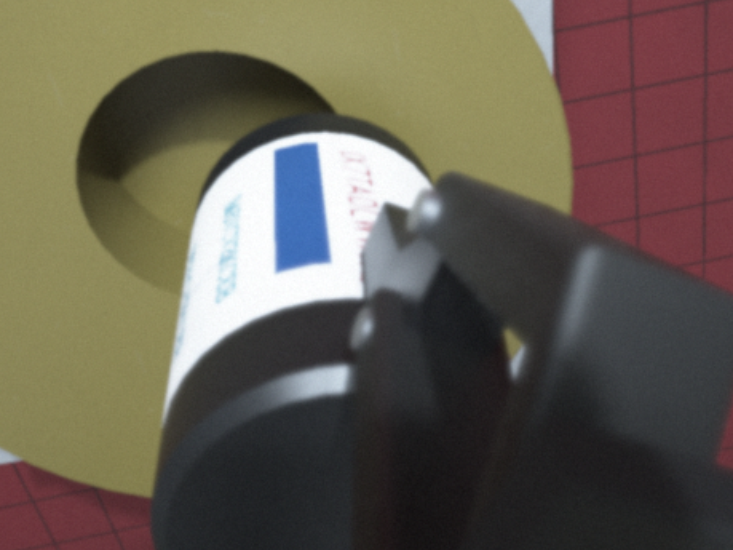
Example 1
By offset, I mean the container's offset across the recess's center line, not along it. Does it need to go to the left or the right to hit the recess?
left
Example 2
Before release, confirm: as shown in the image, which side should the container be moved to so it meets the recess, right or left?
Left
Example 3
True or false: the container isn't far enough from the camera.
False
